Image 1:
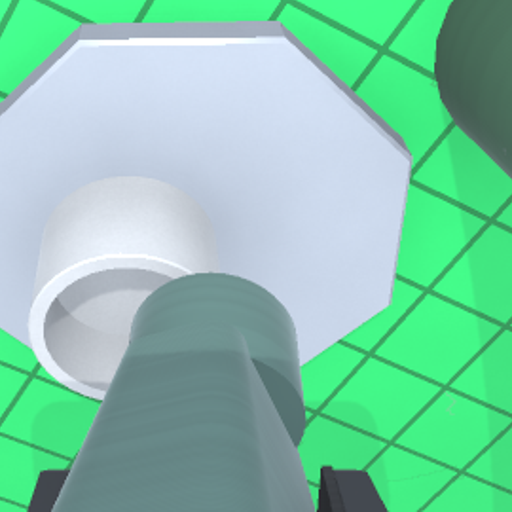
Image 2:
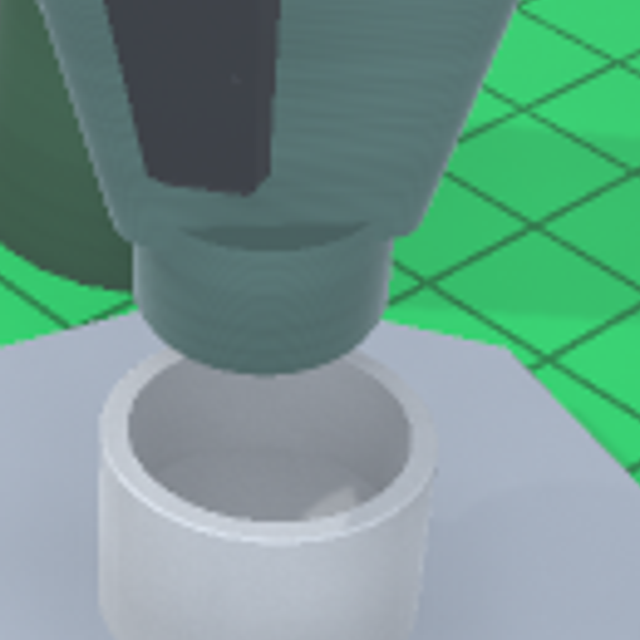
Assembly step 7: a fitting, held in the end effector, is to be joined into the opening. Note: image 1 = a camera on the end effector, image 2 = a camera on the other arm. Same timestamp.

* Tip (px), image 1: (212, 333)
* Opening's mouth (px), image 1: (127, 333)
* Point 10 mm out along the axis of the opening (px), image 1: (126, 373)
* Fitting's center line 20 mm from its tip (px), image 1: (212, 423)
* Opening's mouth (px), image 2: (269, 429)
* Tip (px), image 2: (260, 294)
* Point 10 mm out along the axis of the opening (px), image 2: (274, 361)
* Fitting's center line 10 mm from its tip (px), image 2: (263, 229)
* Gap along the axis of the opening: 6.6 mm
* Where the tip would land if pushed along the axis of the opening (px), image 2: (257, 339)
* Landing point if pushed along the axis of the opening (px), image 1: (210, 307)
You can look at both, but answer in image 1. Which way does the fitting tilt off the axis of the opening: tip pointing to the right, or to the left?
Right
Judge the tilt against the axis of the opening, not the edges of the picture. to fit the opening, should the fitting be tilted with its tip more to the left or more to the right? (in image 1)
left
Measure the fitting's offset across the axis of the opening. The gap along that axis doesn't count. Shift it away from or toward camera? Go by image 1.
Away
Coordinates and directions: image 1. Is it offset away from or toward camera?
Toward
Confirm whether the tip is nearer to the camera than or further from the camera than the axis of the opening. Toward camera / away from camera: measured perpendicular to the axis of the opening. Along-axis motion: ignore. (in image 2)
Further
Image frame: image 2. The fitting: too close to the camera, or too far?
Too far
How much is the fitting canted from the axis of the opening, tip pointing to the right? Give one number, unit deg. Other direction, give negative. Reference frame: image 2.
1
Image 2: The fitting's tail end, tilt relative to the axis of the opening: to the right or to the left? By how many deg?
1 degree left
